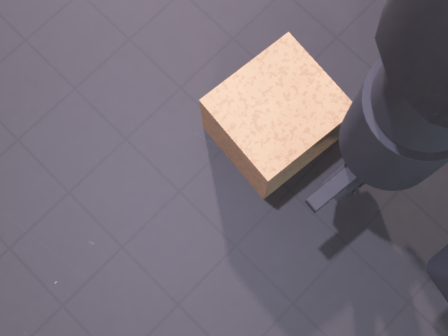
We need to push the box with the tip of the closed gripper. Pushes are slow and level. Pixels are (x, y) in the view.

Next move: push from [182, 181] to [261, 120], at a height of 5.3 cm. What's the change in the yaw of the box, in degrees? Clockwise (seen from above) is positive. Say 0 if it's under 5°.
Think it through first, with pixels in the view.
In the view, it goes mostly right.
The center of mass is at [275, 118]. Projected to the push's height, it's at [278, 106].
The push's line passes through the center of mass.
Pushing right, through the center of mass, slides it with almost no turn.
Answer: 0
